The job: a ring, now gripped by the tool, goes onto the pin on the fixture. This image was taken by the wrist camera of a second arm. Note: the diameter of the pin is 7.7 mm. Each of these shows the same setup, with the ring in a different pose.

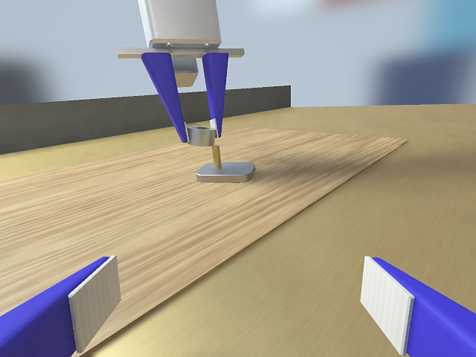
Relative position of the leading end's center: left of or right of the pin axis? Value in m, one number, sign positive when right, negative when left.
-0.0144
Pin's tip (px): (215,146)
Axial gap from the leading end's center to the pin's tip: 0.0044 m

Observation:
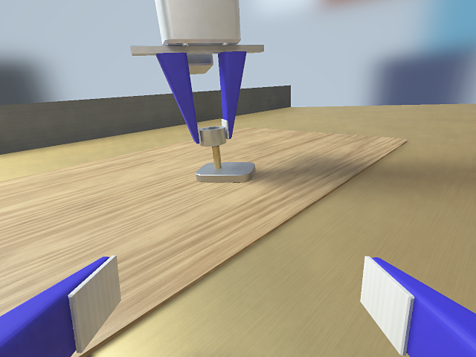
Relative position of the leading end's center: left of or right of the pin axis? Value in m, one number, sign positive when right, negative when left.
-0.0021
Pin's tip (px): (215,146)
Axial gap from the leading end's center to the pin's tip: 0.0027 m

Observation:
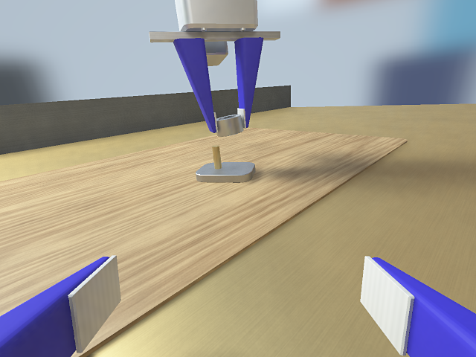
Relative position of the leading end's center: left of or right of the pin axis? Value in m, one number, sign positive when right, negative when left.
+0.0166
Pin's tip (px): (215,146)
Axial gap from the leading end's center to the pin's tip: 0.0120 m

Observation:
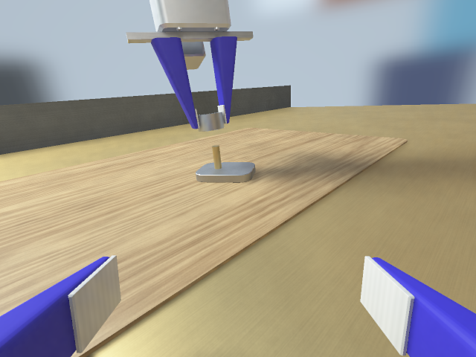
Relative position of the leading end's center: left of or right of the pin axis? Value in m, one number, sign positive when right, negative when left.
-0.0021
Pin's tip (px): (215,146)
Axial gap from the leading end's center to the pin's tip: 0.0163 m

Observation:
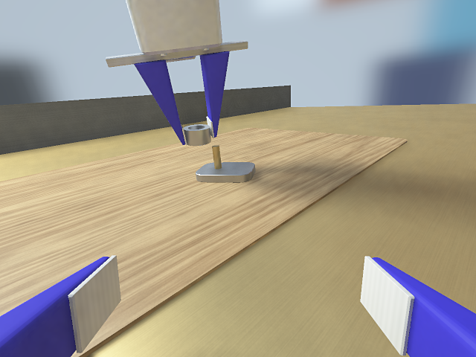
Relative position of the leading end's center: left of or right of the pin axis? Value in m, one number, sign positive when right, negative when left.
-0.0172
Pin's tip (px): (215,146)
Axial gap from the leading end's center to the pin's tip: 0.0038 m

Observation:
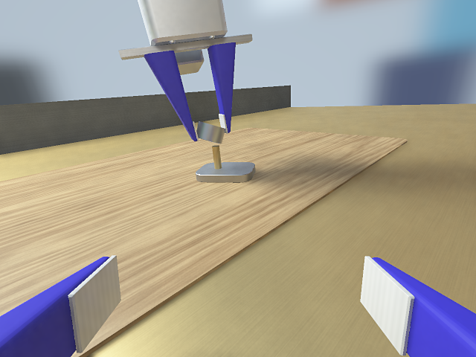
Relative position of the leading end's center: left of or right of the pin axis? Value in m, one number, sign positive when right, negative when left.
-0.0064
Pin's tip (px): (215,146)
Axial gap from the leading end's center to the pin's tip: 0.0069 m

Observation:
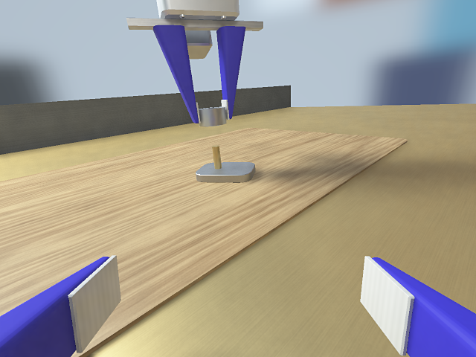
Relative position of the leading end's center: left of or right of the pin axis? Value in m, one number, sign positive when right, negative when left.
0.0000
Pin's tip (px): (215,146)
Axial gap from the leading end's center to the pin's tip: 0.0220 m

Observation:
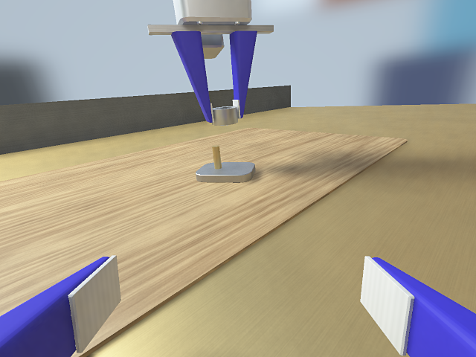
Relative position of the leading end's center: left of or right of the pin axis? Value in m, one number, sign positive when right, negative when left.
+0.0125
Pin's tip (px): (215,146)
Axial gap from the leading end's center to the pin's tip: 0.0204 m
